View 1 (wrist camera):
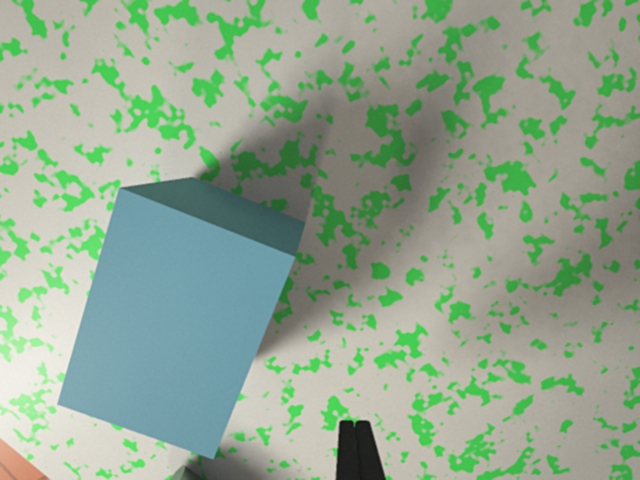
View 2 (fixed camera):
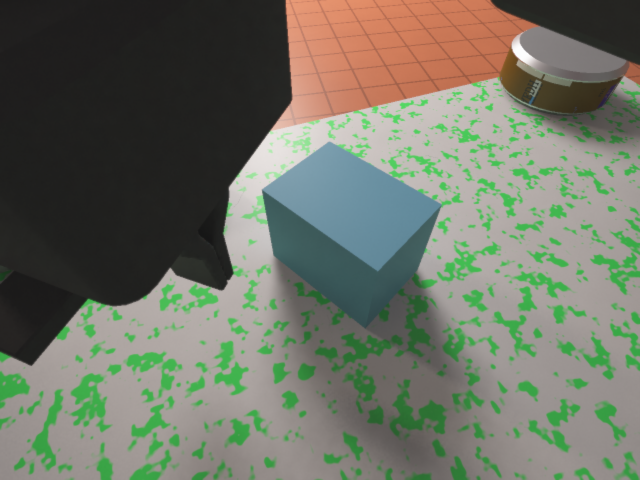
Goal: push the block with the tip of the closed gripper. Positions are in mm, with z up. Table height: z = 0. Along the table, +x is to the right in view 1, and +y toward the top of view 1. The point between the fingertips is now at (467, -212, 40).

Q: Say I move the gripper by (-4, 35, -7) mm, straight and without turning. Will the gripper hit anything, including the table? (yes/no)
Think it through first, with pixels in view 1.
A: Path of the gripper's tip: (354, 451) to (341, 343)
Height above the table: 40 mm to 32 mm
Nothing is in the way.
Answer: no
